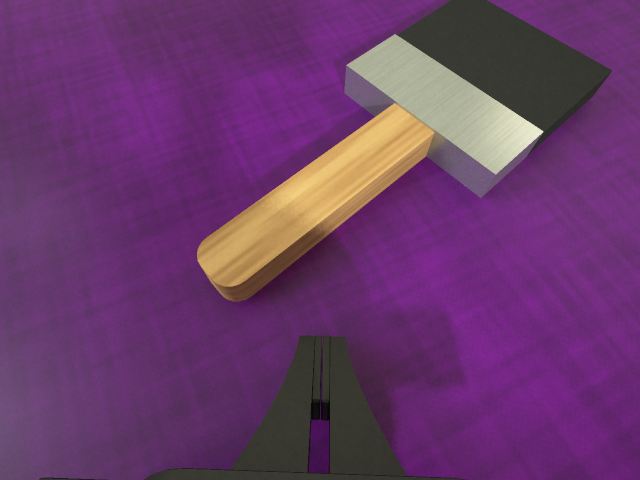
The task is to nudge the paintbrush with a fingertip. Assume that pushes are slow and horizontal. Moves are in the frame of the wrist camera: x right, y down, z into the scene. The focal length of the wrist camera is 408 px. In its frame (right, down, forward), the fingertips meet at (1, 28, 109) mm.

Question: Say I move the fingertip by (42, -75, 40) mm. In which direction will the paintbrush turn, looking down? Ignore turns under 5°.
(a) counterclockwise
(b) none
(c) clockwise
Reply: b

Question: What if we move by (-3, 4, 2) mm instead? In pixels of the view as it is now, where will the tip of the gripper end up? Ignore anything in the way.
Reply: (309, 357)
